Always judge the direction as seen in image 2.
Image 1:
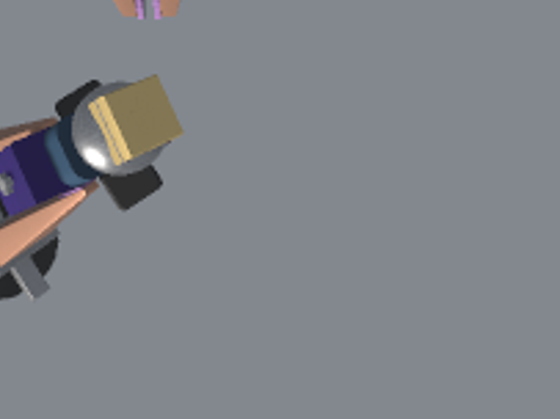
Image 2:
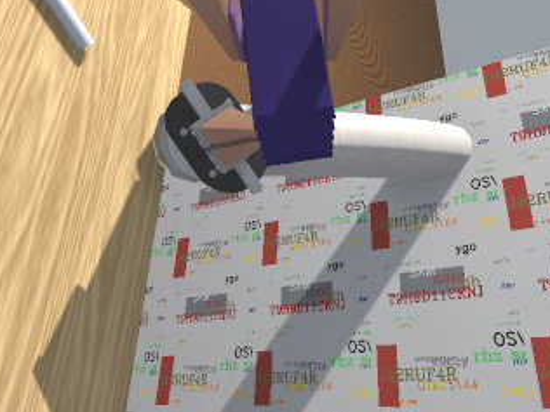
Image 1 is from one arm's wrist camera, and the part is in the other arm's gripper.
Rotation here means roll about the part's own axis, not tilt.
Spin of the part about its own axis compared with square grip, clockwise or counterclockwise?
counterclockwise
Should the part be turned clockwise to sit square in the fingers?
yes
